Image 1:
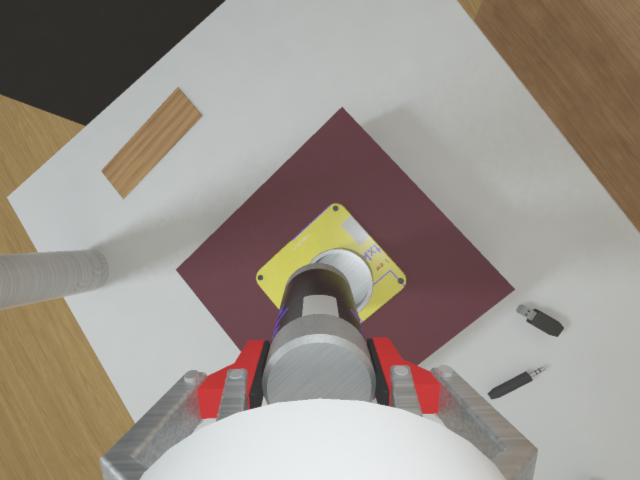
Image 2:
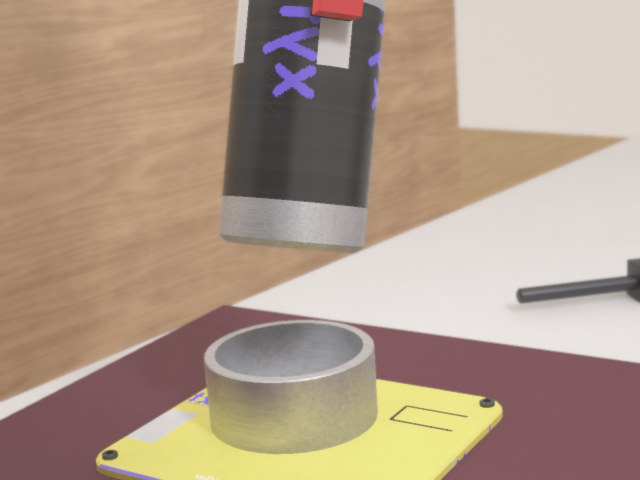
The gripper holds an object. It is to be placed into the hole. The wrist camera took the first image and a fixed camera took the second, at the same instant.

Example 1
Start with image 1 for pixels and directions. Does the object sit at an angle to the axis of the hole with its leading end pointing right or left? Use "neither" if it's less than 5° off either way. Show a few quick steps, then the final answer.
Leading end at (317, 293)
50 mm back along its center line: (318, 337)
If it were straight, that would be at (296, 313)
The difference has a component of 21.0 px right
At about 2.15 px/mm, that's 21.0 / 2.15 = 9.8 mm
Its tail end leans asin(9.8 / 50) = 11° that way, so its leading end points left
Answer: left
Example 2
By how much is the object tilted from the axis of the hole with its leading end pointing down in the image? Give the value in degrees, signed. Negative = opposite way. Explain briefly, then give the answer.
Leading end at (317, 293)
50 mm back along its center line: (318, 337)
If it were straight, that would be at (296, 313)
The difference has a component of 23.9 px down in the image
At about 2.19 px/mm, that's 23.9 / 2.19 = 10.9 mm
Its tail end leans asin(10.9 / 50) = 13° that way, so its leading end points up in the image
Answer: -13
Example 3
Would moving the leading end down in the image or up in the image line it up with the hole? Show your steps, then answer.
Leading end at (317, 293), hole at (337, 283)
Gap along the axis ≈ 32.8 mm
Pushed straight in, it lands at (326, 285)
Its miss has a component of 1.5 px down in the image
Scale that way ≈ 1.4 px/mm
Offset = 1.5 / 1.4 = 1.1 mm
Answer: up
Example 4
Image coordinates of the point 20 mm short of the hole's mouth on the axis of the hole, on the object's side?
(333, 288)
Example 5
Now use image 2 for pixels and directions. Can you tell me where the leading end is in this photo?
(290, 247)
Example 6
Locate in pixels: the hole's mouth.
(288, 348)
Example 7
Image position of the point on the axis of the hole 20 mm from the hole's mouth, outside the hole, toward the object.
(283, 283)
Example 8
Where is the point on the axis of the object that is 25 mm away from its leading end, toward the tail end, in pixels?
(298, 158)
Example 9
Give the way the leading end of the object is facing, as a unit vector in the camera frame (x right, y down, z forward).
[-0.09, 1.00, 0.01]
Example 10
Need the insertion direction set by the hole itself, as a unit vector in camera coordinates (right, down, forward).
[0.07, 0.96, 0.26]
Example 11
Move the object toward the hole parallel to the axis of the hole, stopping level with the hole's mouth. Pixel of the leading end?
(299, 356)
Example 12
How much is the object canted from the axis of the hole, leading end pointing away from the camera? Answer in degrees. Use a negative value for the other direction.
-14
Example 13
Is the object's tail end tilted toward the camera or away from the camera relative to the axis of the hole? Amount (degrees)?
away, 14°
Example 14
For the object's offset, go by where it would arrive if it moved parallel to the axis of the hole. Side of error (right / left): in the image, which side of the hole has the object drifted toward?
Right
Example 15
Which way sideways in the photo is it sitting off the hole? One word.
right
